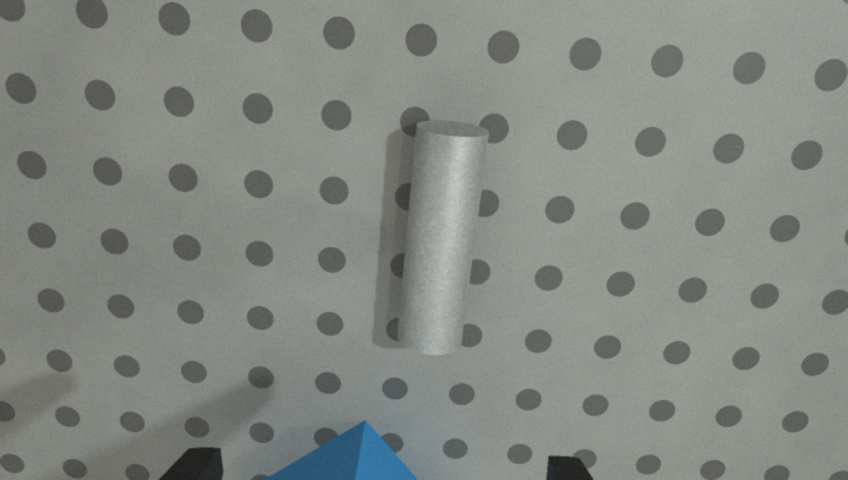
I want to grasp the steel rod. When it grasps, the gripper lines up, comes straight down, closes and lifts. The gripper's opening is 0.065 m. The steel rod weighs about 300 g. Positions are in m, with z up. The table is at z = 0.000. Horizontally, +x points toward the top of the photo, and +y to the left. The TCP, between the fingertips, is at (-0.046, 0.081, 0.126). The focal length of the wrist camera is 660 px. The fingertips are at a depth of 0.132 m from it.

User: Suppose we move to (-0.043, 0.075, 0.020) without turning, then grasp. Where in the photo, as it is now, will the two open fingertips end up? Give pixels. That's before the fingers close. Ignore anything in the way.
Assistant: (330, 248) and (517, 252)

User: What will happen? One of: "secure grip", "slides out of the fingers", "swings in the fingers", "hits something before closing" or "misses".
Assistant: slides out of the fingers

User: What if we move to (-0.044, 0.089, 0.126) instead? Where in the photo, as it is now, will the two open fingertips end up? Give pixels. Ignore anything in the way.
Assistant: (179, 451) and (504, 459)

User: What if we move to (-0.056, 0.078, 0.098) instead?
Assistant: (272, 415) and (537, 422)
